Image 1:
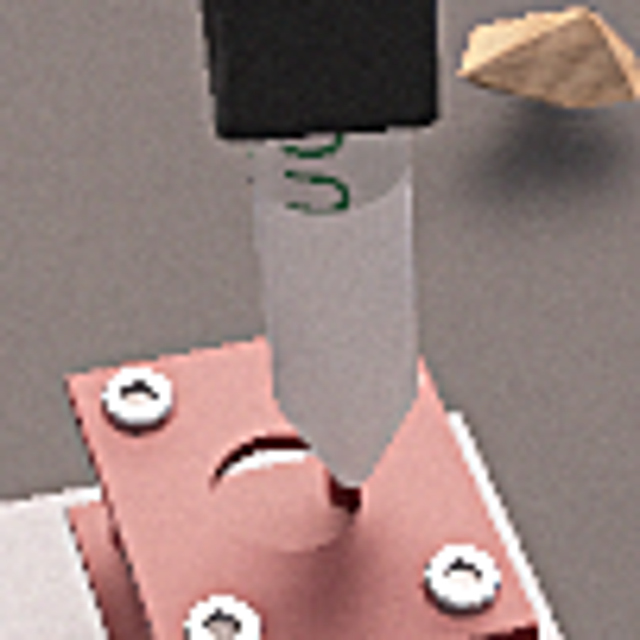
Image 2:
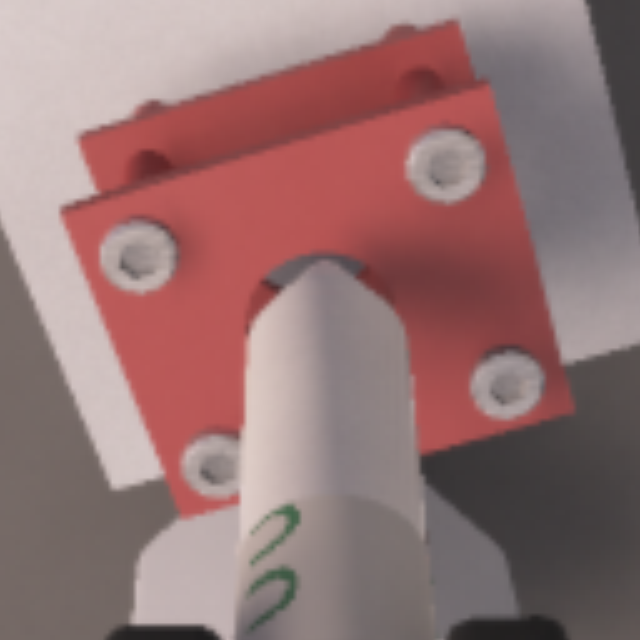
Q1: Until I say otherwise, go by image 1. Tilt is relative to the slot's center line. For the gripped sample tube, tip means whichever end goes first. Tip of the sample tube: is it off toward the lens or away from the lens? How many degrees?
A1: Toward the lens, 2°
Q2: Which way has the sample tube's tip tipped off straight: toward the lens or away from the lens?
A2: Toward the lens, by 2°.
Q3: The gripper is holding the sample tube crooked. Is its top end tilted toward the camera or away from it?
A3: away
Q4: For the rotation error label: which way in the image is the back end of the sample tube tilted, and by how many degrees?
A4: Left, 7°
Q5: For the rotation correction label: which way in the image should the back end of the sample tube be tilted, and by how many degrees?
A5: Right, 7°
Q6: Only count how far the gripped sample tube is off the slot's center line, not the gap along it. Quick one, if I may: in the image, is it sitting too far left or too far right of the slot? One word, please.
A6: right
